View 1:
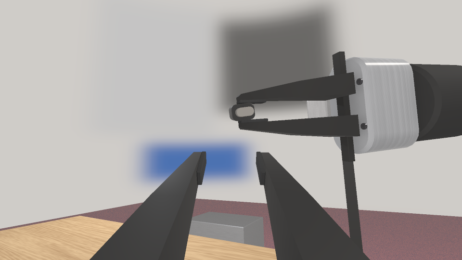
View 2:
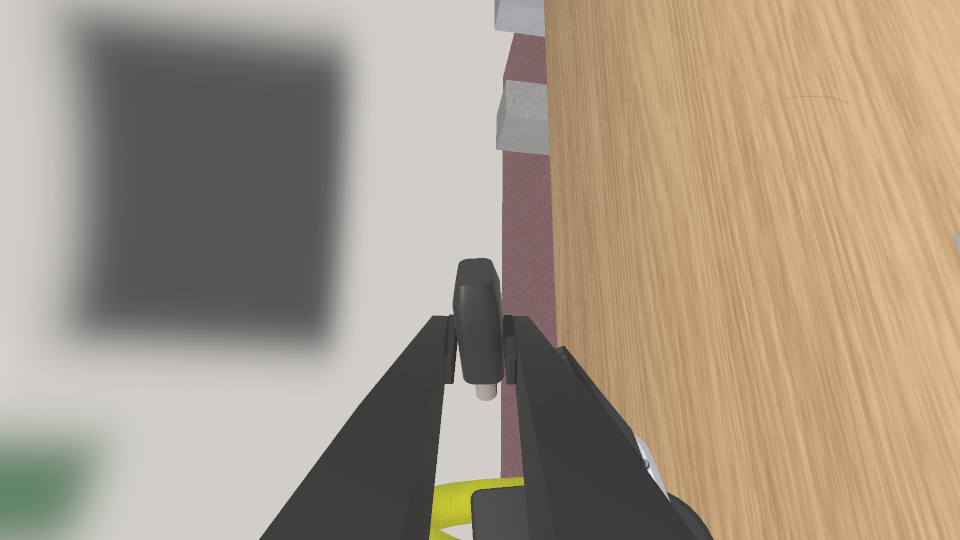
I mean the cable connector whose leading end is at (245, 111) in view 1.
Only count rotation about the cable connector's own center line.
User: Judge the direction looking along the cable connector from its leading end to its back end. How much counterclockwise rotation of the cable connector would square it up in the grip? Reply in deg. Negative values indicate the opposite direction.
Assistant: -3
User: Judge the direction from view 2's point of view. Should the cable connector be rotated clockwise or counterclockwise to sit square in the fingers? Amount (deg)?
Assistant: 3° counterclockwise
